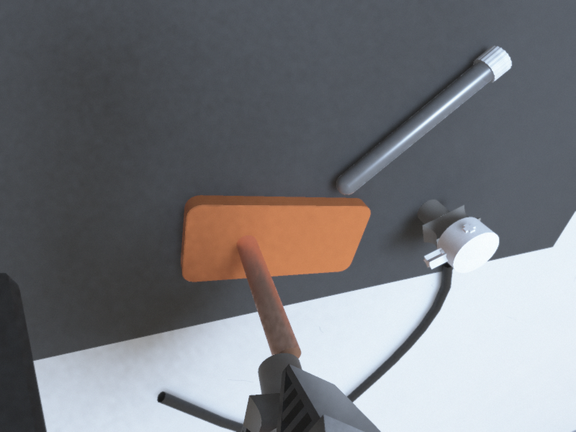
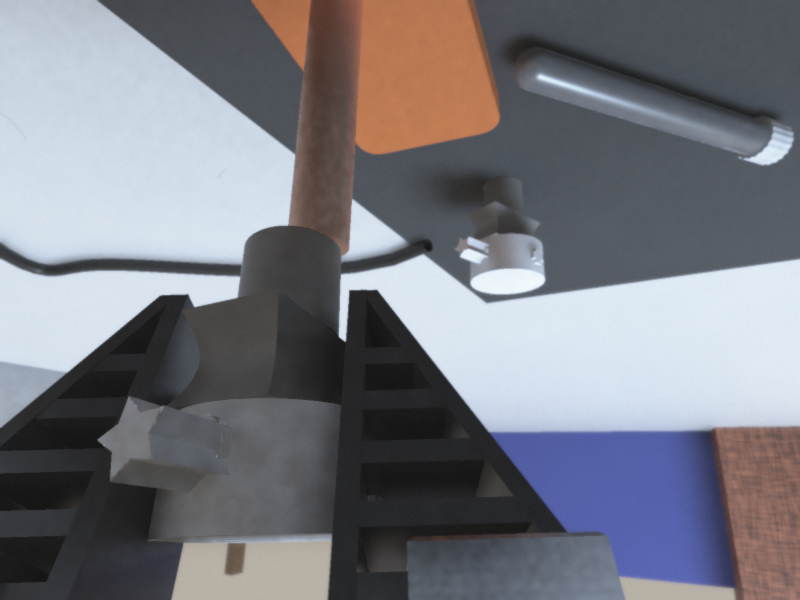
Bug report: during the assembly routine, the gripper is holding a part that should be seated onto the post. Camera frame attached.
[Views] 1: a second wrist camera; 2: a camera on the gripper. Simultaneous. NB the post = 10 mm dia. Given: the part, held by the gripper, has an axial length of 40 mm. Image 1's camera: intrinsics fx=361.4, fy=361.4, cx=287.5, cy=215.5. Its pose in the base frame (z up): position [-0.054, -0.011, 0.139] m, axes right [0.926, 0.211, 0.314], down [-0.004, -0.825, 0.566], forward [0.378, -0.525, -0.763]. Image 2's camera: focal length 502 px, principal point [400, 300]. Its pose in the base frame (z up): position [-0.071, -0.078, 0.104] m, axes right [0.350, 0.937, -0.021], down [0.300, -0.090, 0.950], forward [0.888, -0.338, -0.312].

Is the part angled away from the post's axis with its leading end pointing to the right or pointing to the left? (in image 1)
right
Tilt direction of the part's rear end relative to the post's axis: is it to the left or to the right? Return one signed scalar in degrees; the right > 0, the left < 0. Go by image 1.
-5
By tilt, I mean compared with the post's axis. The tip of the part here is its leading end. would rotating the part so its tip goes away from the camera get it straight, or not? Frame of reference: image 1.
no
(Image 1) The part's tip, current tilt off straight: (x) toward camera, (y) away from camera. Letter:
y
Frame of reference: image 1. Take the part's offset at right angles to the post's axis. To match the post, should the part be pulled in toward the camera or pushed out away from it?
Pulled in
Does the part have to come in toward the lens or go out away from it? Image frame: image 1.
in
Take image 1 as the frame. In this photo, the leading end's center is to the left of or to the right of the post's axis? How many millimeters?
4.0 mm left
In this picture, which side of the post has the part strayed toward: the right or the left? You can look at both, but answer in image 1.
It has strayed toward the left.
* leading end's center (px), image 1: [279, 367]
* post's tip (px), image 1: [287, 356]
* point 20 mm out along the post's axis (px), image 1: [308, 414]
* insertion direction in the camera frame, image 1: [-0.31, -0.57, 0.76]
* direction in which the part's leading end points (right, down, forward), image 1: [-0.21, -0.48, 0.85]
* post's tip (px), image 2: [318, 246]
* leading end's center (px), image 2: [293, 251]
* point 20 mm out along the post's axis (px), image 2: [308, 370]
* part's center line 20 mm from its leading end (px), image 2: [283, 376]
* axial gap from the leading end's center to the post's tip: 2.1 mm
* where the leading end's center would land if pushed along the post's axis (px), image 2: [295, 239]
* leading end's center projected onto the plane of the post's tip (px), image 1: [277, 362]
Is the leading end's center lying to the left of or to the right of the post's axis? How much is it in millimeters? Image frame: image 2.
3.7 mm left
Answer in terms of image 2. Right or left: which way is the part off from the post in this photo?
It's off to the left.
